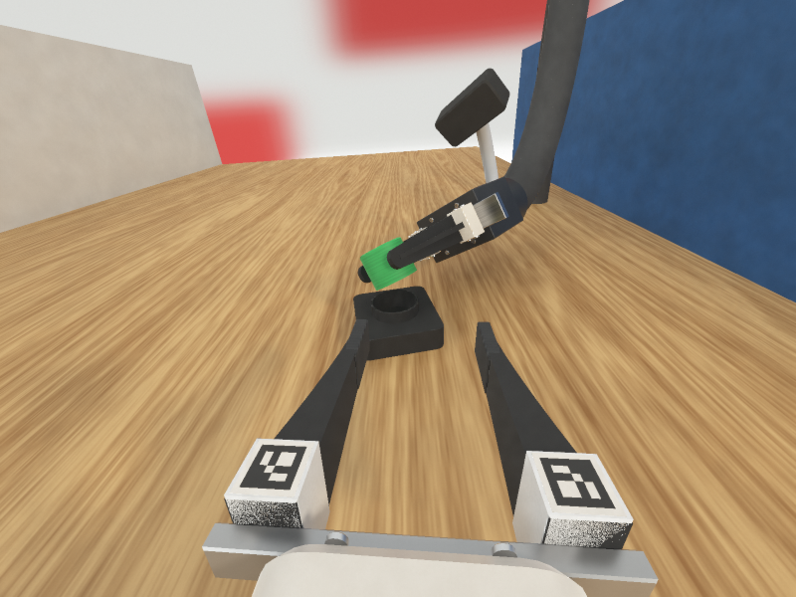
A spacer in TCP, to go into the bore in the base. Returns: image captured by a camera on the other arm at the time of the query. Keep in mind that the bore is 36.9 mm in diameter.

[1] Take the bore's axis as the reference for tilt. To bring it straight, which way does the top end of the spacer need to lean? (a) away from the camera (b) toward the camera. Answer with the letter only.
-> b
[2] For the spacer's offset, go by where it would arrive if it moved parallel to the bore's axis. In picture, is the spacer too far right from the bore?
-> Yes
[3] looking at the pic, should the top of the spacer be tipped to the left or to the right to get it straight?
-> right
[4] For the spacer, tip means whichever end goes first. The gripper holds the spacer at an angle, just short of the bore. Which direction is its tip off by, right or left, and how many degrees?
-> Right, 22.3 degrees
